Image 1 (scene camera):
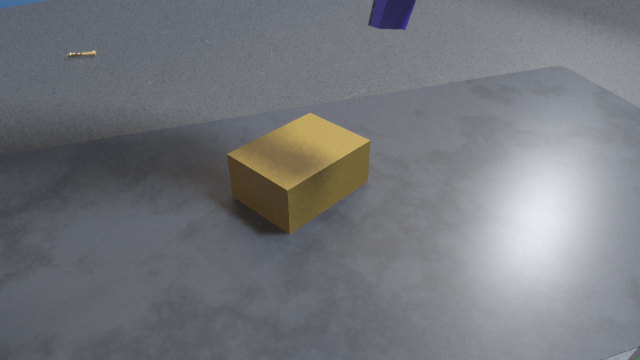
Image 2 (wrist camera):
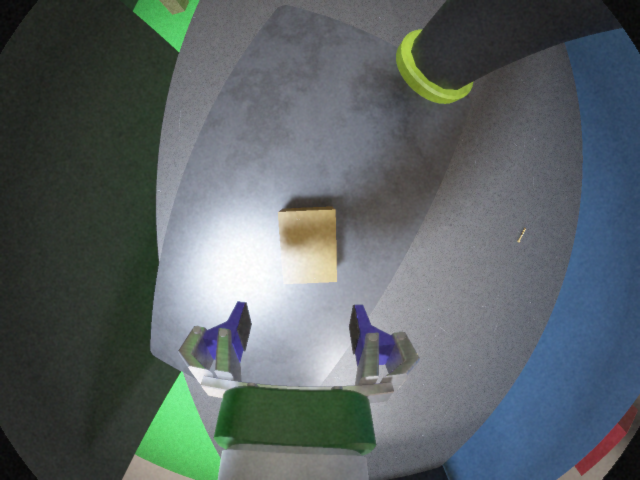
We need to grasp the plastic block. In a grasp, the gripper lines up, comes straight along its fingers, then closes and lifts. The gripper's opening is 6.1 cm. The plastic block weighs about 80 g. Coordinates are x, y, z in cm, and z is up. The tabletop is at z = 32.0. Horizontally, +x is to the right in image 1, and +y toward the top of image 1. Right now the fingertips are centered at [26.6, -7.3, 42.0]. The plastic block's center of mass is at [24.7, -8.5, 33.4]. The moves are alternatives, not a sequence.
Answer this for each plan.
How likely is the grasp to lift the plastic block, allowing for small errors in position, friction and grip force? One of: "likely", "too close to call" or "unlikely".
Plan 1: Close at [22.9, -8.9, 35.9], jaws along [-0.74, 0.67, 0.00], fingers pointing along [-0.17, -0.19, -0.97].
unlikely
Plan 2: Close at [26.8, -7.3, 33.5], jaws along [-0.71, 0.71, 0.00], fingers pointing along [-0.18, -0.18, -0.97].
too close to call
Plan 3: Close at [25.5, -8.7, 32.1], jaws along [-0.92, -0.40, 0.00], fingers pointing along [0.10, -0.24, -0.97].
unlikely
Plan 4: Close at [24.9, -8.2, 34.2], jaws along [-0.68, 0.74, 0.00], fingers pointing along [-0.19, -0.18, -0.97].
likely
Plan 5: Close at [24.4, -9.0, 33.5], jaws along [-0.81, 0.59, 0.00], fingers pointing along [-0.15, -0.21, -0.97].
likely
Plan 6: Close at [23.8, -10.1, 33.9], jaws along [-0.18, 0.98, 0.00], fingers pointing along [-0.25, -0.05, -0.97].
unlikely
